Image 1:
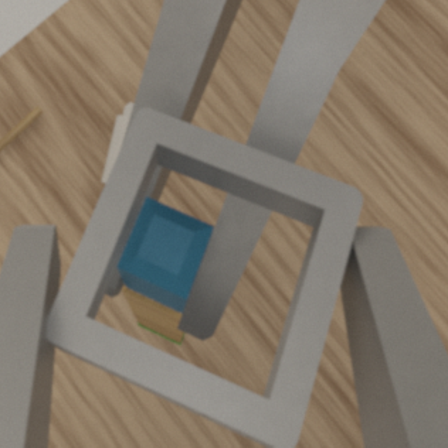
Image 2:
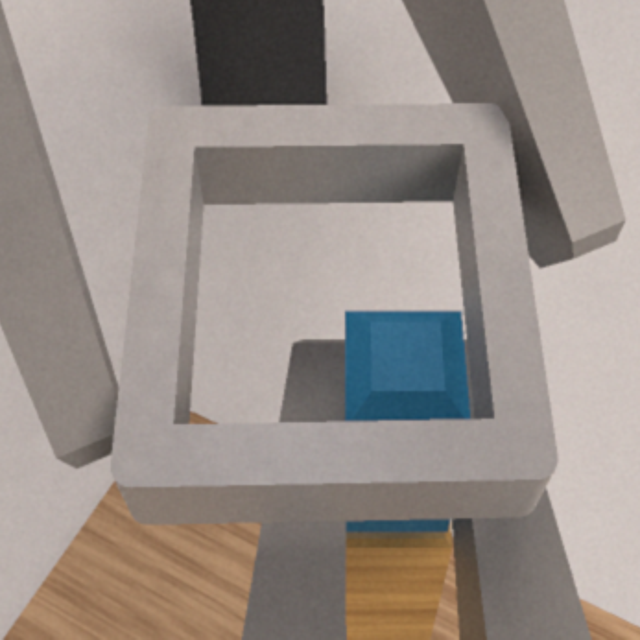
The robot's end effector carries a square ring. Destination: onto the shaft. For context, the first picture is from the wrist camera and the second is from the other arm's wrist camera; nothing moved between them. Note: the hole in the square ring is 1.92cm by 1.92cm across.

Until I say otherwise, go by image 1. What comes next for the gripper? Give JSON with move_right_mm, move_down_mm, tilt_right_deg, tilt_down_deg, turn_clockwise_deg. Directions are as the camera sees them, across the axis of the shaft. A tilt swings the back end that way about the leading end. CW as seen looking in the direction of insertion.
{"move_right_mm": -4.3, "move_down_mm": -3.6, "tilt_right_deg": 0, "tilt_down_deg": 3, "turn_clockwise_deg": 1}
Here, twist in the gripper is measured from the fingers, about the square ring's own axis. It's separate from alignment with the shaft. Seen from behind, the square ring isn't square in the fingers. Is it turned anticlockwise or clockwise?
clockwise
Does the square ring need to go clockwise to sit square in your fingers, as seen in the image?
No
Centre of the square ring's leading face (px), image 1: [205, 275]
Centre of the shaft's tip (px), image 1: [165, 244]
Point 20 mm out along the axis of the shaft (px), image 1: [164, 212]
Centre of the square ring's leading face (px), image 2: [330, 323]
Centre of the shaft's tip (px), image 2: [407, 355]
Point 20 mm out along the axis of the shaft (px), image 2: [422, 205]
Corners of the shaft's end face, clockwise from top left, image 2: [370, 322], [440, 322], [445, 391], [372, 391]
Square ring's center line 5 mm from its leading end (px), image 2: [331, 293]
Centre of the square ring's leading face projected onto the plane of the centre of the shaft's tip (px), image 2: [330, 334]
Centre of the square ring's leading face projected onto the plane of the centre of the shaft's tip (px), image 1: [204, 277]
